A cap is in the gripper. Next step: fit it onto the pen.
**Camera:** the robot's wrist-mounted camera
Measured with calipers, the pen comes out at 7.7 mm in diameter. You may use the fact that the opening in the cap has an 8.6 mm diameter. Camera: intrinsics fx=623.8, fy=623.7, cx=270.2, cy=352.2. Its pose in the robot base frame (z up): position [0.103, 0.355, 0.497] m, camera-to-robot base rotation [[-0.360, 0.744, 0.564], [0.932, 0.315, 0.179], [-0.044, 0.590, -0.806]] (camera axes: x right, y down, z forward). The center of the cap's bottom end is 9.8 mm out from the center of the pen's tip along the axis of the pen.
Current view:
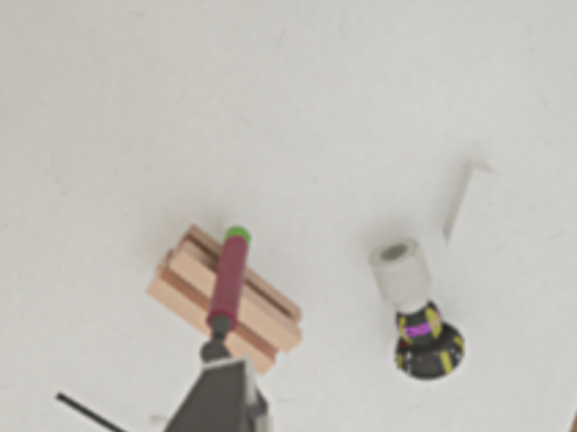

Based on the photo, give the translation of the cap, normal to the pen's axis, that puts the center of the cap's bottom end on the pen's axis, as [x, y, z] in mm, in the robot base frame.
[3.8, 1.2, 0.0]

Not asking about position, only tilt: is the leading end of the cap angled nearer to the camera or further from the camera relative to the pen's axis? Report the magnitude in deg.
Unclear from this view: probably between 17 deg further and 50 deg further. I'd look again from closer, or from another side.

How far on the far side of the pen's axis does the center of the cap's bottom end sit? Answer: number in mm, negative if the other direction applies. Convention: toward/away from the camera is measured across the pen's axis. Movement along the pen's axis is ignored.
-3.9

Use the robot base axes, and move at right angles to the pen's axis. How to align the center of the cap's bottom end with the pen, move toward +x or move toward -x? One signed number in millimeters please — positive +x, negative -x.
3.8

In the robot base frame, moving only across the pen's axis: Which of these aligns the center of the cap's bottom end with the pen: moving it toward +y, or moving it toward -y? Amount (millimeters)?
1.2 mm +y

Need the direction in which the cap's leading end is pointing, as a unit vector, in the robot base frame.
[0.41, -0.14, -0.90]

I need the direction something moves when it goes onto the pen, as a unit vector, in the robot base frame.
[0.00, 0.00, -1.00]

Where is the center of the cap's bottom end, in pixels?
[213, 352]

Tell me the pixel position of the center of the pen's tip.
[216, 346]

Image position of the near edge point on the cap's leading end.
[215, 338]

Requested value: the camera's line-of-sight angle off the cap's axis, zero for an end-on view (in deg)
18

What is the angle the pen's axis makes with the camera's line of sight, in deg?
36

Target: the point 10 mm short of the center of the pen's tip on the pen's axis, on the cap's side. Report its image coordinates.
[213, 362]

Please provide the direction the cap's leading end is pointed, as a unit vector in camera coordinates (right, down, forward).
[-0.24, -0.28, 0.93]

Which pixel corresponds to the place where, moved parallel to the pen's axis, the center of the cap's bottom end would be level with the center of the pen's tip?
[216, 337]
